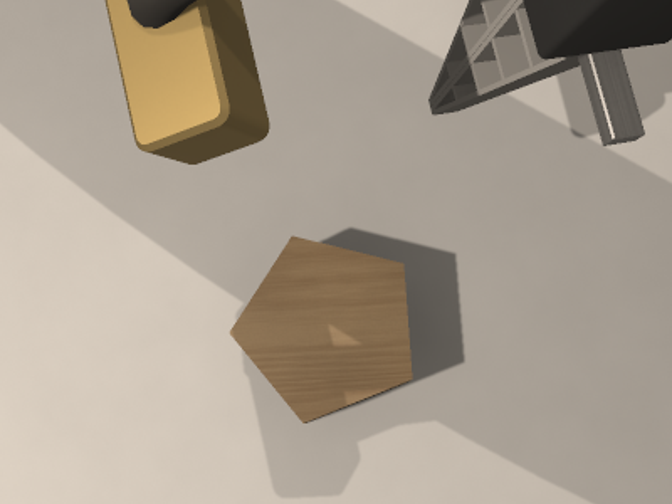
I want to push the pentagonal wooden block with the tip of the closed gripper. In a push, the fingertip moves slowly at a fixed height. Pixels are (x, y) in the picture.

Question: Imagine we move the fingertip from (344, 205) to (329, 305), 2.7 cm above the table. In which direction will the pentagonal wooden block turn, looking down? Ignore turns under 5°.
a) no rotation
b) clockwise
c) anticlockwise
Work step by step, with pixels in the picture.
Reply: In the picture, it goes mostly down.
The center of mass is at (329, 330).
The push's line passes through the center of mass.
Pushing down, through the center of mass, slides it with almost no turn.
Answer: a
